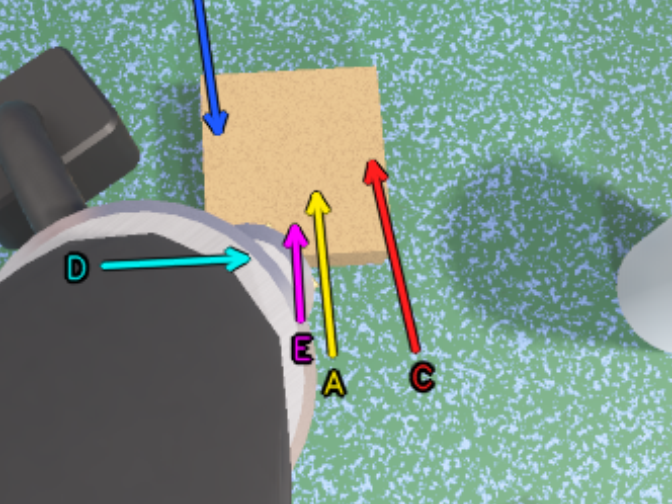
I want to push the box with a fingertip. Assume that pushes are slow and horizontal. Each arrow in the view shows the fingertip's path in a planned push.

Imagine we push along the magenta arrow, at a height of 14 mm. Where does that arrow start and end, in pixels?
From [300, 319] to [294, 228]

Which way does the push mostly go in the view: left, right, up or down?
up

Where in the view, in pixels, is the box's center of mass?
[292, 171]

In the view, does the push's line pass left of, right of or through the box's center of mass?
Through it

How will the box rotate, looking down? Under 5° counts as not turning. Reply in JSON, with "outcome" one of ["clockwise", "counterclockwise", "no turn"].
{"outcome": "no turn"}
